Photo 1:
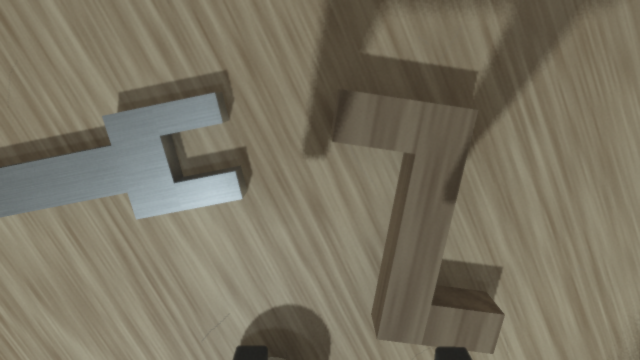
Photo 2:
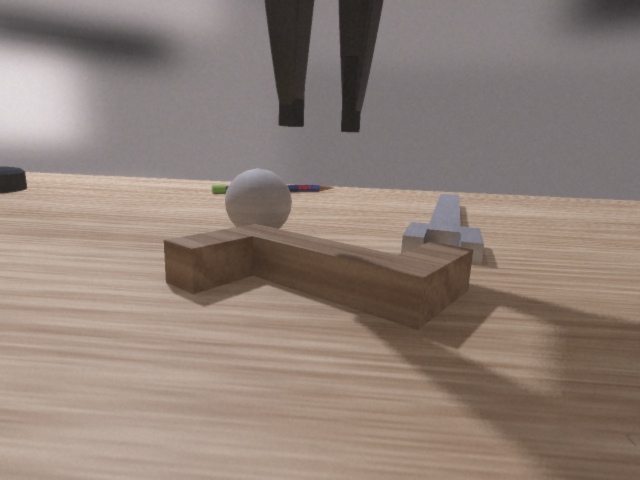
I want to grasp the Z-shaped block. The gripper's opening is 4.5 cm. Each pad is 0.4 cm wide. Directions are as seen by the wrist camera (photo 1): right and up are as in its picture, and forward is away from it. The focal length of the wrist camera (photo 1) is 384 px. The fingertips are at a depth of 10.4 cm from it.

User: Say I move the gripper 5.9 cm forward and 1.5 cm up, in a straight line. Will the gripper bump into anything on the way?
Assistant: Yes

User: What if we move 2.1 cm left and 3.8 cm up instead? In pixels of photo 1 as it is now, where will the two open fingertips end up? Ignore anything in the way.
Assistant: (191, 216) and (357, 218)

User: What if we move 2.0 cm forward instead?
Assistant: (277, 328) and (416, 329)

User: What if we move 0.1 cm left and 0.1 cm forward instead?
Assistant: (267, 354) and (430, 355)
